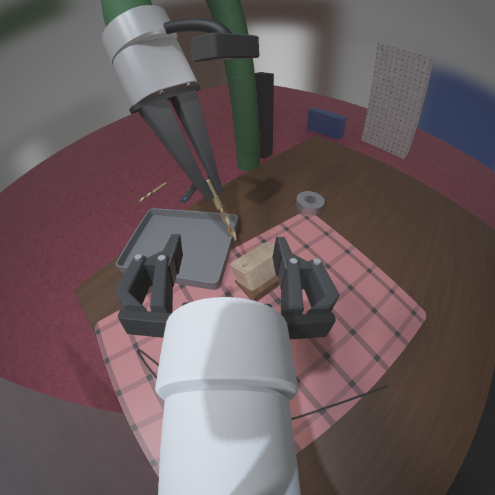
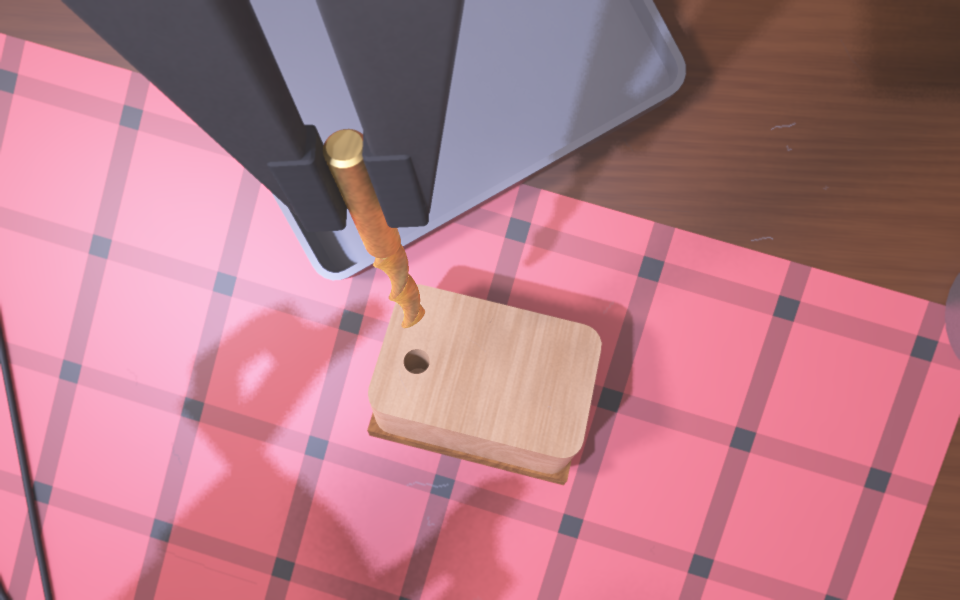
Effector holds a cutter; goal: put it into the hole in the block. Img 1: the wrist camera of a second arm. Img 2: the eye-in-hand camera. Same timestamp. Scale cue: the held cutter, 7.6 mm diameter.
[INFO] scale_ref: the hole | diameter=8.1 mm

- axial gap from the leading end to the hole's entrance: 37.9 mm

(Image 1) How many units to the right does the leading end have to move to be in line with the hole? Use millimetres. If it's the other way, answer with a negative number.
-0.6
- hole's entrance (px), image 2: [416, 361]
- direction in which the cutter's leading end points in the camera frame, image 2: [0.06, 0.38, 0.92]
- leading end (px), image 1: [235, 239]
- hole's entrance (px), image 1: [245, 265]
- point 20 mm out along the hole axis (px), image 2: [414, 339]

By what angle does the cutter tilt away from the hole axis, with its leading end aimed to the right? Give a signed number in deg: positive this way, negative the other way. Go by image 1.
5

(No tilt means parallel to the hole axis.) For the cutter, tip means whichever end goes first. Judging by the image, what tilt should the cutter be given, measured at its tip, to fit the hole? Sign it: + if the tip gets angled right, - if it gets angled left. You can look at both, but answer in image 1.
-5°
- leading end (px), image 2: [413, 318]

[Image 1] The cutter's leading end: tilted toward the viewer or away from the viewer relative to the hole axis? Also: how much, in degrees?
4 degrees away

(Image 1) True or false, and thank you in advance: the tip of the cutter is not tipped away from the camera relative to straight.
False
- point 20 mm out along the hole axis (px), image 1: [240, 251]
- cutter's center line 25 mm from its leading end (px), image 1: [227, 221]
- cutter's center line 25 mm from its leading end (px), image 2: [397, 279]
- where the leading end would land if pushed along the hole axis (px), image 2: [417, 362]
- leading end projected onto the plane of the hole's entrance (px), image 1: [245, 265]
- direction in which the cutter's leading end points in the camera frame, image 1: [0.38, 0.79, 0.48]

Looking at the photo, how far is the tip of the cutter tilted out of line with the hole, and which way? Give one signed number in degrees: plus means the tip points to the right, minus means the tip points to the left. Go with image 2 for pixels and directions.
6°
